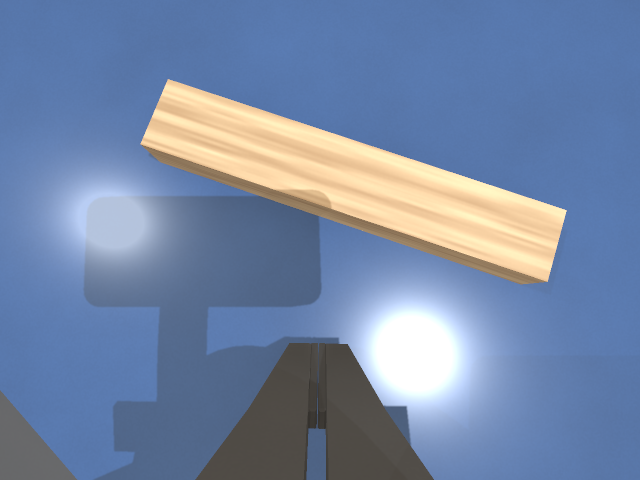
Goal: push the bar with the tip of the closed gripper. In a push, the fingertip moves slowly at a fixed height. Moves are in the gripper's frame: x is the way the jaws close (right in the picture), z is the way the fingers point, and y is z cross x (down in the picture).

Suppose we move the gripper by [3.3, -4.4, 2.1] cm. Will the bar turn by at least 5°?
Yes
